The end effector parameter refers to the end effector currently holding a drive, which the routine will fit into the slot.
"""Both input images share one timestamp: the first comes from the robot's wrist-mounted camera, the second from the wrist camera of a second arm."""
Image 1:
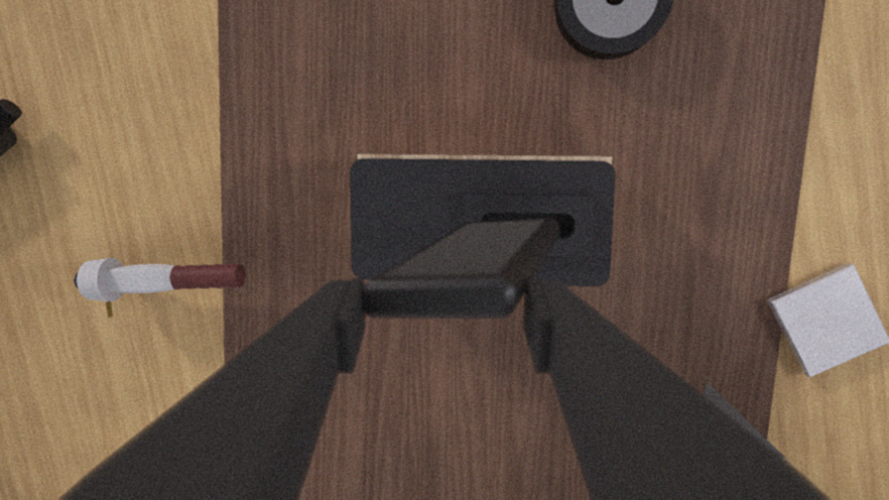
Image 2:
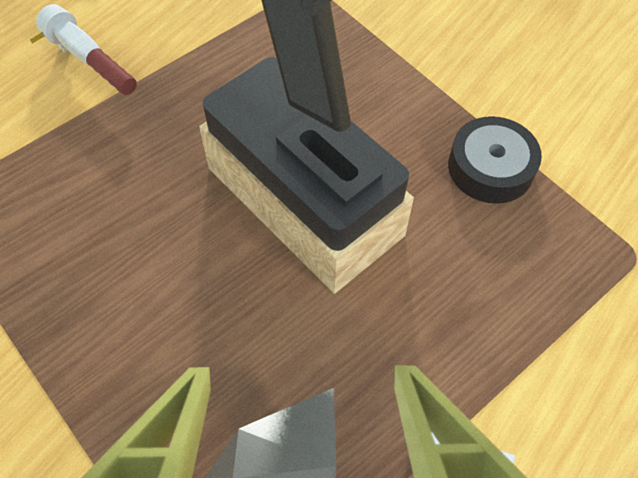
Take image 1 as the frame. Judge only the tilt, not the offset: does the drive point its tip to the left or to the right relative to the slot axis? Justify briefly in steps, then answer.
Tip at (509, 231)
50 mm back along its center line: (469, 267)
If it were straight, that would be at (510, 257)
The difference has a component of 40.9 px to the left
At about 4.37 px/mm, that's 40.9 / 4.37 = 9.4 mm
Its rear end leans asin(9.4 / 50) = 11° that way, so its tip points to the right
Final answer: right
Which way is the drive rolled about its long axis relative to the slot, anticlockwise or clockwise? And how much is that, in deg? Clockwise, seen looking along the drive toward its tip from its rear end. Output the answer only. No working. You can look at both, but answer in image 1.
anticlockwise, 6°
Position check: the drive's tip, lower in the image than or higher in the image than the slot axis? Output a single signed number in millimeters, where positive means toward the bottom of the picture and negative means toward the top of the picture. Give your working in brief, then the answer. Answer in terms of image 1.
Tip at (509, 231), slot at (527, 225)
Gap along the axis ≈ 20.4 mm
Pushed straight in, it lands at (509, 224)
Its miss has a component of 0.9 px toward the top of the picture
Scale that way ≈ 2.89 px/mm
Offset = 0.9 / 2.89 = 0.3 mm
Final answer: -0.3
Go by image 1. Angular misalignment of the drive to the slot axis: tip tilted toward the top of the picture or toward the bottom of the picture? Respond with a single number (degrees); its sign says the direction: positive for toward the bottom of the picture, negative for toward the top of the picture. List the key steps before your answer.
Tip at (509, 231)
50 mm back along its center line: (469, 267)
If it were straight, that would be at (510, 257)
The difference has a component of 10.9 px toward the bottom of the picture
At about 4.29 px/mm, that's 10.9 / 4.29 = 2.5 mm
Its rear end leans asin(2.5 / 50) = 3° that way, so its tip points toward the top of the picture
Final answer: -3
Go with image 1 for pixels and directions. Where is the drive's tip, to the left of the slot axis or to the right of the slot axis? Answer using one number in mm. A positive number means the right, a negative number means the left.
-6.1
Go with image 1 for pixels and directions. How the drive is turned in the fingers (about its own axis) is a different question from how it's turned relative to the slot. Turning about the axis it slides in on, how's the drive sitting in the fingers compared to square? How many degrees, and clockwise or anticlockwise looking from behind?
6 degrees anticlockwise
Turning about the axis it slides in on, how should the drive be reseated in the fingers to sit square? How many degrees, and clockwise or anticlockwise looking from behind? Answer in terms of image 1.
6 degrees clockwise
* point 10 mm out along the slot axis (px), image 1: (528, 228)
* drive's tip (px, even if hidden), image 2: (319, 114)
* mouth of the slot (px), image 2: (328, 154)
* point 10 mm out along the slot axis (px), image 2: (328, 140)
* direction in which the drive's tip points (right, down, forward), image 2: [0.16, 0.58, 0.80]
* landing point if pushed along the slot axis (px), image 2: (319, 145)
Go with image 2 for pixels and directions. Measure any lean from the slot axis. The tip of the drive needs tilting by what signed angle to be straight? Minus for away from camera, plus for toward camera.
-6°
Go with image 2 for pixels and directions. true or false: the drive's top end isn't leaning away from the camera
false
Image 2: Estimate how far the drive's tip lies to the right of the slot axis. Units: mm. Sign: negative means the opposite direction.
-4.0
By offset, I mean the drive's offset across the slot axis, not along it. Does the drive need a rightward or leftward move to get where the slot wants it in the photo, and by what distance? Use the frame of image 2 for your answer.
Rightward, 4.0 mm
